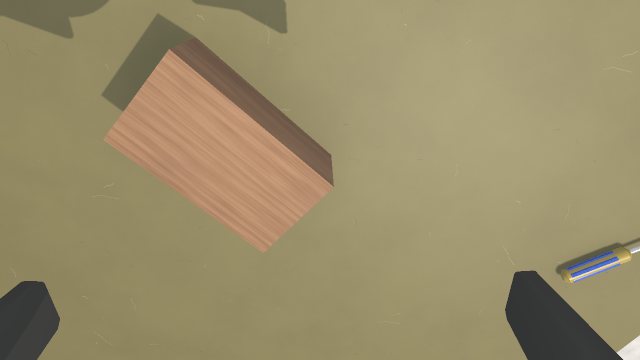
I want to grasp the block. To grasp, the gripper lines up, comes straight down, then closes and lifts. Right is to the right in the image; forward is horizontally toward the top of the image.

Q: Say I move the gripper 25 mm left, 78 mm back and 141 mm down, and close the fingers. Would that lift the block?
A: No.

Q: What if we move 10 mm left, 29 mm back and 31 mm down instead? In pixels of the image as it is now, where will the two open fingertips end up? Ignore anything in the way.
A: [104, 300] and [418, 293]

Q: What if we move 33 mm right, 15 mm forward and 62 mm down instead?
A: [238, 141] and [534, 135]

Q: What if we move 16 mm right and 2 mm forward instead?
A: [118, 294] and [579, 284]

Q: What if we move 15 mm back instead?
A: [71, 346] and [496, 337]

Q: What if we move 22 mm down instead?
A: [99, 245] and [475, 237]

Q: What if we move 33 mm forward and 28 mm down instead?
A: [80, 126] and [488, 116]

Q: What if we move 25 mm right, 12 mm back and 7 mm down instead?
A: [179, 316] and [582, 308]
